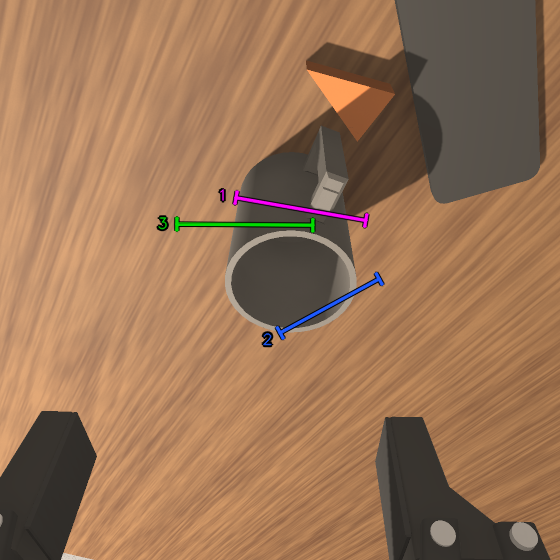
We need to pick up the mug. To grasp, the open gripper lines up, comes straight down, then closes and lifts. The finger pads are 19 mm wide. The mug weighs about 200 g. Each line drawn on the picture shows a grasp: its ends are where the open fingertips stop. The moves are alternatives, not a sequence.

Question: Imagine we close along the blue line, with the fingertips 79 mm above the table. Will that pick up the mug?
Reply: No.

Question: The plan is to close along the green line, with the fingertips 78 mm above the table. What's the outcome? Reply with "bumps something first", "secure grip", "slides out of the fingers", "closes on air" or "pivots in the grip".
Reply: bumps something first
